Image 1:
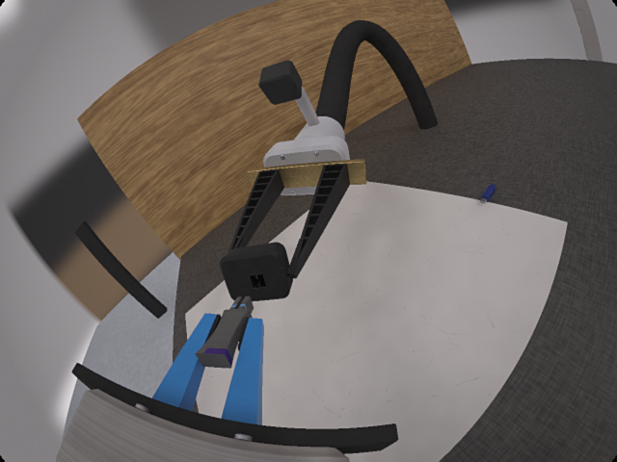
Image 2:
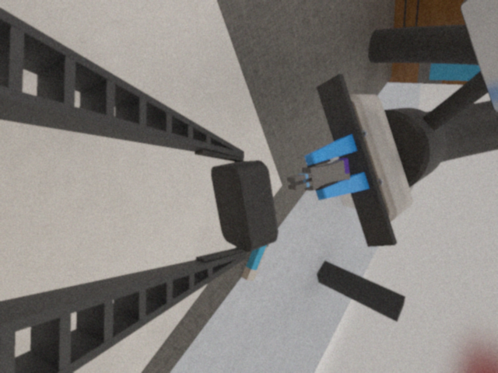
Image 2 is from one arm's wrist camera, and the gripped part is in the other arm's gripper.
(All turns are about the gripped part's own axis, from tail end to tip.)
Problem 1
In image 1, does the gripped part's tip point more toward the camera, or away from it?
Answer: away

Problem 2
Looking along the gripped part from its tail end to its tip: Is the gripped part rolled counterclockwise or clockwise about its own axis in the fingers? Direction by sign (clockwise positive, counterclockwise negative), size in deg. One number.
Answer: -11.8
